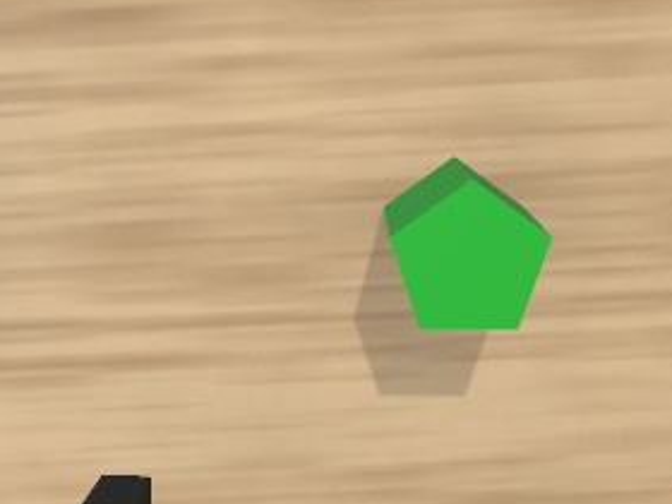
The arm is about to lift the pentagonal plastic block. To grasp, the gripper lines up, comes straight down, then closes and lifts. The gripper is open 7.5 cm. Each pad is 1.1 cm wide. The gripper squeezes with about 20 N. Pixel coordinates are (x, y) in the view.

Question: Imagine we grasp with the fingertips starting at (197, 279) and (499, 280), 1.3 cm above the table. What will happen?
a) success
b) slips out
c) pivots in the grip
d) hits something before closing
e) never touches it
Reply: d
